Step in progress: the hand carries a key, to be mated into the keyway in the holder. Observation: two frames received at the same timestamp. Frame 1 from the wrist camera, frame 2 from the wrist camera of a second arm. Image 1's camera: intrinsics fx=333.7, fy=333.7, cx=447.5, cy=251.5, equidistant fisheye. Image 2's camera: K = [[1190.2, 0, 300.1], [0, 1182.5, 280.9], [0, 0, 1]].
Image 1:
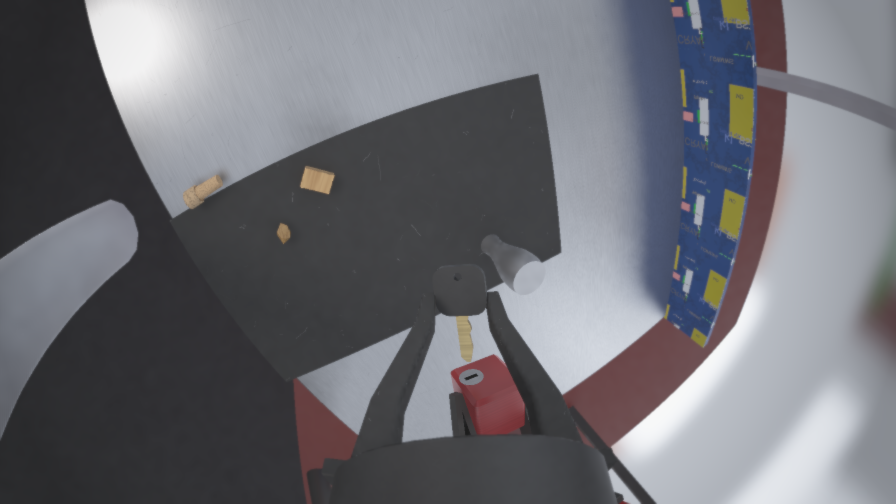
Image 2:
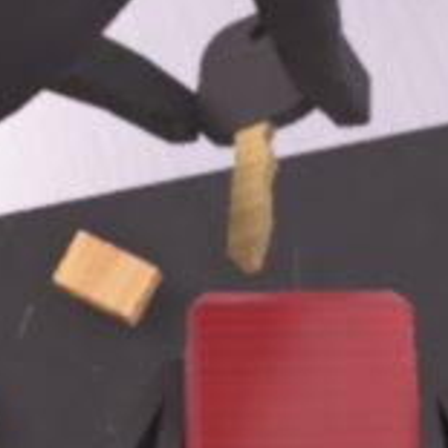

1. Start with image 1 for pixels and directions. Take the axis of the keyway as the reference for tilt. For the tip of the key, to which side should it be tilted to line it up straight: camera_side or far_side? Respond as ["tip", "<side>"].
["tip", "far_side"]

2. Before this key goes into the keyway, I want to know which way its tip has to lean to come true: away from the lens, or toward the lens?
Away from the lens

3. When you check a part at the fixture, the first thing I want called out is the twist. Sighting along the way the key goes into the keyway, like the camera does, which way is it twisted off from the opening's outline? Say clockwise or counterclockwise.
clockwise

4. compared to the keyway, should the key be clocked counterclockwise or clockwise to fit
counterclockwise

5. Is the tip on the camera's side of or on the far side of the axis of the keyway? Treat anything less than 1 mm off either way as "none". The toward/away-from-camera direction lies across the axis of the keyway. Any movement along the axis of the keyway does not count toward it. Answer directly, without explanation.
none
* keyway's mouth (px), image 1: [471, 377]
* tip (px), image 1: [469, 360]
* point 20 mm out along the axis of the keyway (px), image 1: [467, 347]
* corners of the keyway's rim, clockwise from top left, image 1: [464, 378], [476, 373], [478, 376], [466, 380]
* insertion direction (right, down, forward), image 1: [0.14, 0.93, 0.33]
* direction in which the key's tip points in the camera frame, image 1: [0.13, 0.97, 0.21]
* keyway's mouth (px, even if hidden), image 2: [249, 338]
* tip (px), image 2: [249, 267]
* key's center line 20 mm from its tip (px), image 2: [256, 161]
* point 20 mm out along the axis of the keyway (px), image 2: [249, 218]
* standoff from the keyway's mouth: 11.5 mm
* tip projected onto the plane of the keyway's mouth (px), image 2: [249, 338]
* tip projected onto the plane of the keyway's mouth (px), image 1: [471, 377]
